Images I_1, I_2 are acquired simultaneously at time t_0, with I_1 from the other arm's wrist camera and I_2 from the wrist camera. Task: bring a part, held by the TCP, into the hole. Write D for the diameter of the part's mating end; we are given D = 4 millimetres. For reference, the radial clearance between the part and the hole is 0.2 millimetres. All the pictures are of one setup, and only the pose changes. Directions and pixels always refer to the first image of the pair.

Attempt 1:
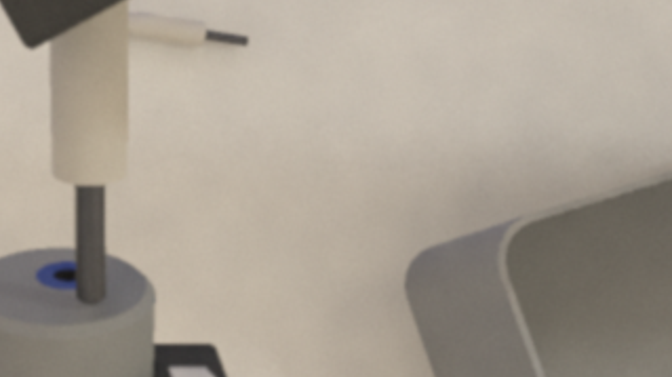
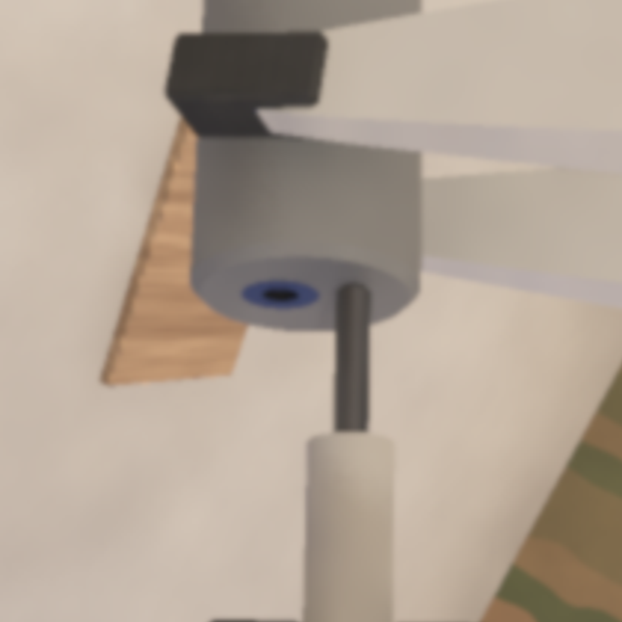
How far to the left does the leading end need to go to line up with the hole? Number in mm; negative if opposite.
3.1

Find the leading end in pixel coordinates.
[90, 299]

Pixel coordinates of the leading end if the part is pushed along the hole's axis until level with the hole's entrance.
[90, 306]

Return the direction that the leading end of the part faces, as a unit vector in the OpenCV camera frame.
[0.02, 0.93, 0.37]

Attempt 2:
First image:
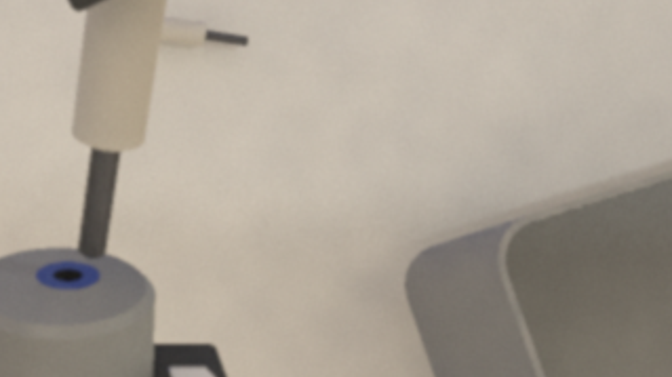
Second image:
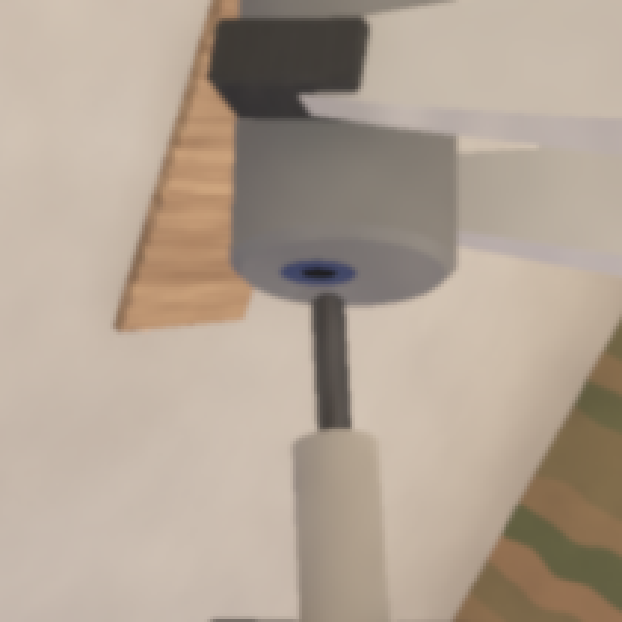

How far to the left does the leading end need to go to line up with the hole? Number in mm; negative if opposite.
3.2

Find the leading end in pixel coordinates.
[91, 253]

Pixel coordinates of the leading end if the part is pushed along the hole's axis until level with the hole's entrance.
[90, 281]

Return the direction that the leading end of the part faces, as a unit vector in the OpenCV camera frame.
[-0.11, 0.88, 0.47]

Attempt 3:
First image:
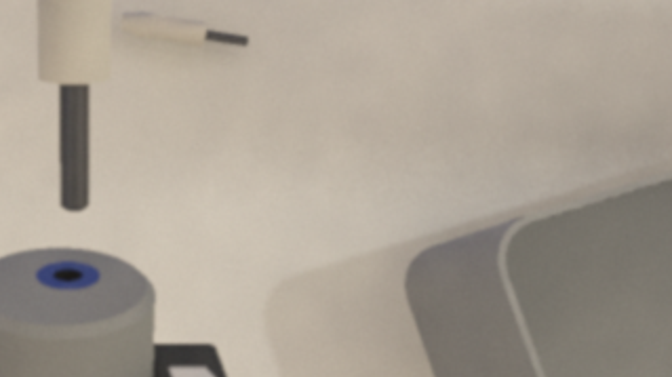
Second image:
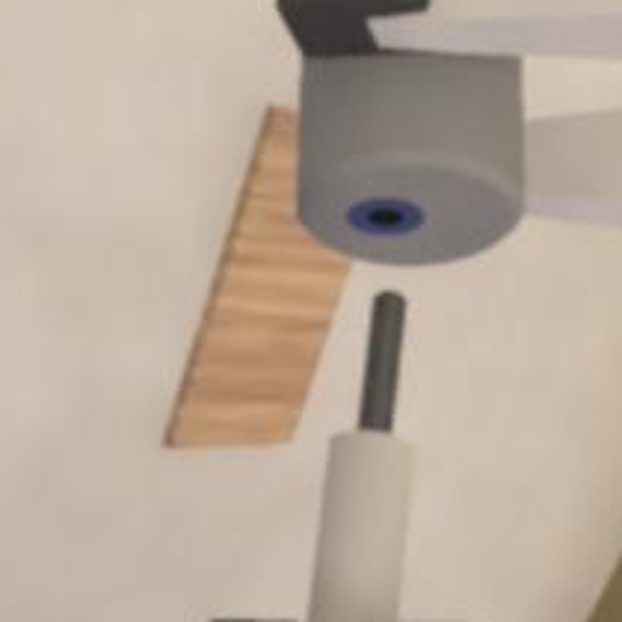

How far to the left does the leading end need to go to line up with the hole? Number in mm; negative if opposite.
0.8

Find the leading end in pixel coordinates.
[74, 208]

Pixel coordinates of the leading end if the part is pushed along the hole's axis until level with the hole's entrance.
[73, 278]

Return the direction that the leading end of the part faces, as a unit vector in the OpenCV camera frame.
[0.01, 0.96, 0.28]

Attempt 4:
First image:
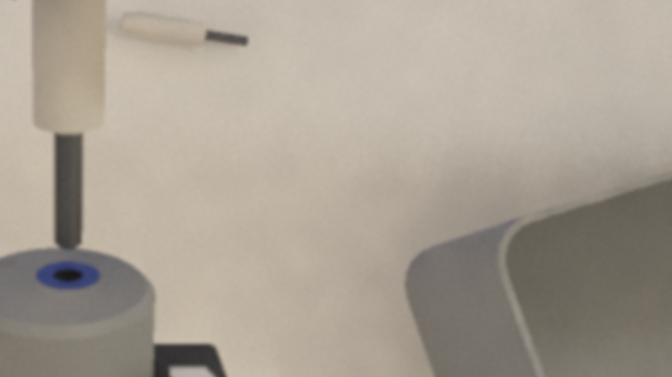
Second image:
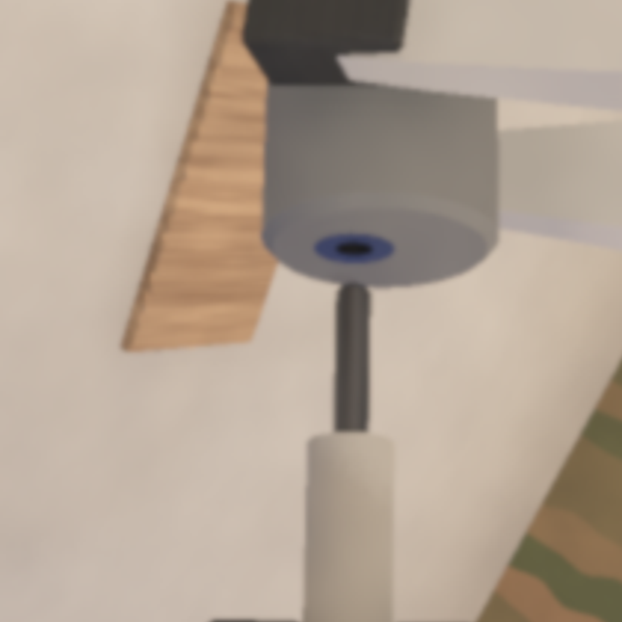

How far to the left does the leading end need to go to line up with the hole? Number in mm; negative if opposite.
0.0

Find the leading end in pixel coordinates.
[68, 245]

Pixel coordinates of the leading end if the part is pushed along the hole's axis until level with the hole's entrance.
[68, 275]

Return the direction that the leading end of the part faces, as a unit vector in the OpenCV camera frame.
[0.00, 0.93, 0.38]

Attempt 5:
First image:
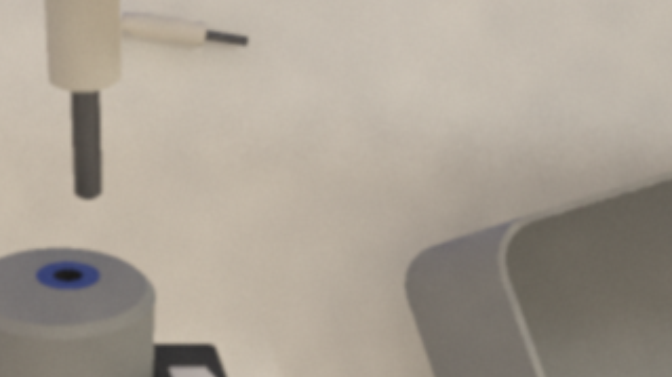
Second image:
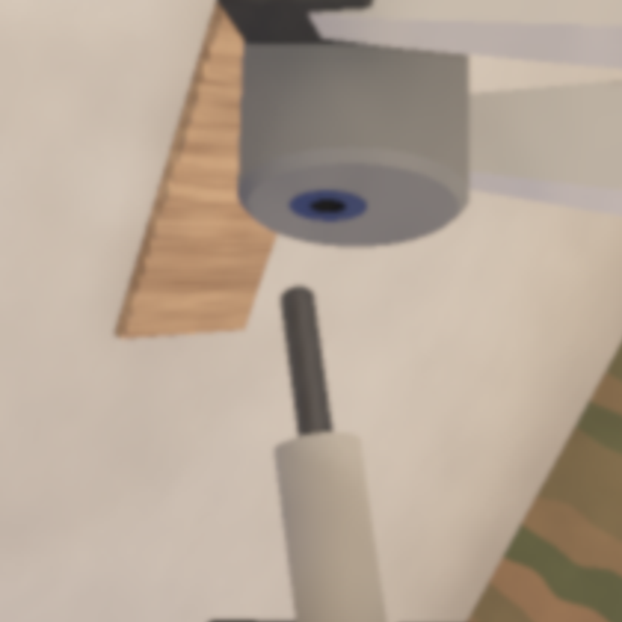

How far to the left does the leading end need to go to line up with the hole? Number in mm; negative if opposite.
2.8

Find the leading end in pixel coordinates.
[88, 195]

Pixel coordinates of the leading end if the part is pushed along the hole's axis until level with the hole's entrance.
[87, 267]

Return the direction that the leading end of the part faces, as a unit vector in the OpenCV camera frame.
[0.04, 0.86, 0.51]

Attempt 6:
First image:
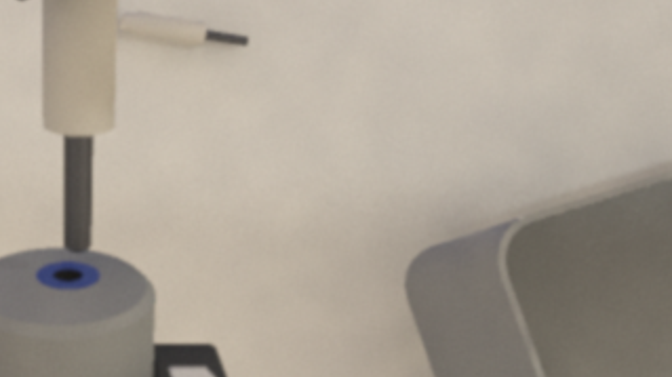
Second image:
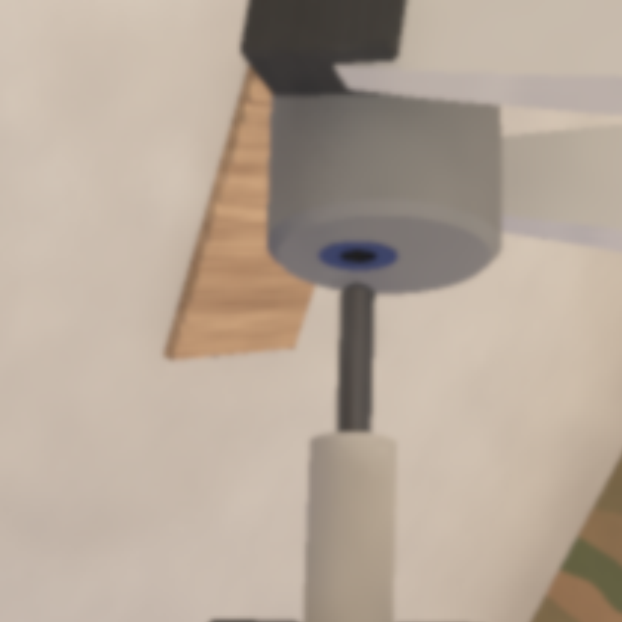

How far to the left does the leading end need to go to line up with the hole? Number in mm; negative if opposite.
1.3

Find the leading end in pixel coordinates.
[77, 248]

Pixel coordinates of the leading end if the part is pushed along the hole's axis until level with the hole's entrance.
[77, 276]

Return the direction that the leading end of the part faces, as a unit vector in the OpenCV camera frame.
[0.00, 0.93, 0.37]
